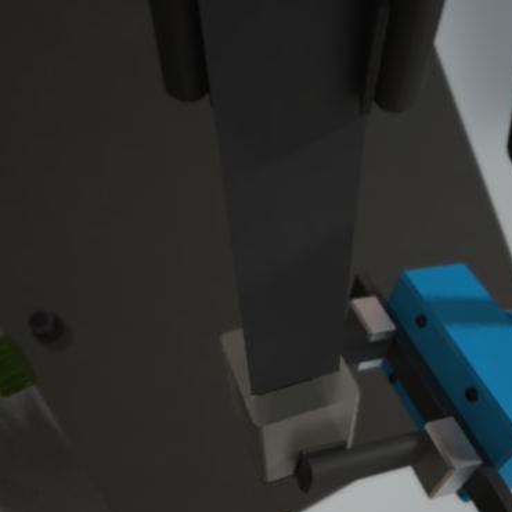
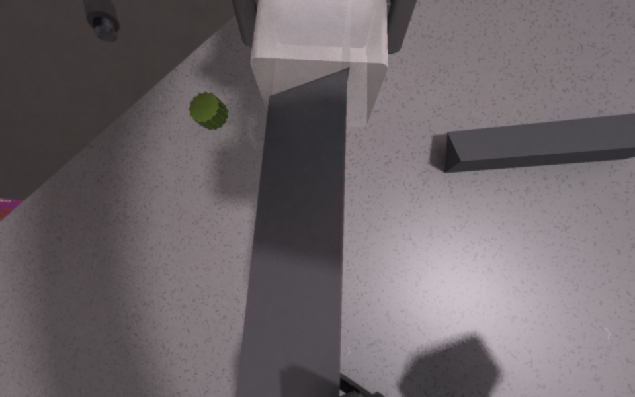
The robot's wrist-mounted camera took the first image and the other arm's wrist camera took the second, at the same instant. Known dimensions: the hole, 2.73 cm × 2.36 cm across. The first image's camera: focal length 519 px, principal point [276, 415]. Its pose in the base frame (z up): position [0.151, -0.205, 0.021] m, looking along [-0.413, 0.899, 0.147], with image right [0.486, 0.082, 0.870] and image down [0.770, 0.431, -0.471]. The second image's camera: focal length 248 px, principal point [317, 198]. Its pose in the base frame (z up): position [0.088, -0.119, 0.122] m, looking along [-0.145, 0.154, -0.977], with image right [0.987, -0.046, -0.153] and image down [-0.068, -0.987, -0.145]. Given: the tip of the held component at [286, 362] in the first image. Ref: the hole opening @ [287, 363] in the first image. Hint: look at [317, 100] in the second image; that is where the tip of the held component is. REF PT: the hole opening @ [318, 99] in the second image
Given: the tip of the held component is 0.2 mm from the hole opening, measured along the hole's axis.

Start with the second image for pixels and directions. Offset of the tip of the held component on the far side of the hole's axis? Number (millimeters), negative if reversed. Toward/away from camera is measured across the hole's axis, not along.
0.1
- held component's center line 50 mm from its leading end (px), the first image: [282, 211]
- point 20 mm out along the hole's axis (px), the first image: [285, 314]
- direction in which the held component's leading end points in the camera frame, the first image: [0.04, 0.54, 0.84]
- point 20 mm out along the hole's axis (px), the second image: [315, 160]
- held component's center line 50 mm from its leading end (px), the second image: [308, 268]
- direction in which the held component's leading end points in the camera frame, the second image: [0.05, -0.97, 0.24]
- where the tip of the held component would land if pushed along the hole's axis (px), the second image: [317, 99]
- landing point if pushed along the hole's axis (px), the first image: [286, 363]
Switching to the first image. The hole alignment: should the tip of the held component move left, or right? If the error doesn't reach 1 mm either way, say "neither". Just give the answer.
neither
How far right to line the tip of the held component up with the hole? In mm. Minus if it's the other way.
0.2
